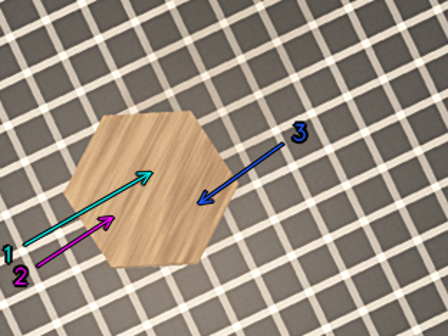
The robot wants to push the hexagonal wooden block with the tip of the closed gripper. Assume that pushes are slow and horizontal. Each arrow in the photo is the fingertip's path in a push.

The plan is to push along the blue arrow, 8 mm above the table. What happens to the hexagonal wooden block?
It slides, and turns clockwise by about 20° (seen from above).
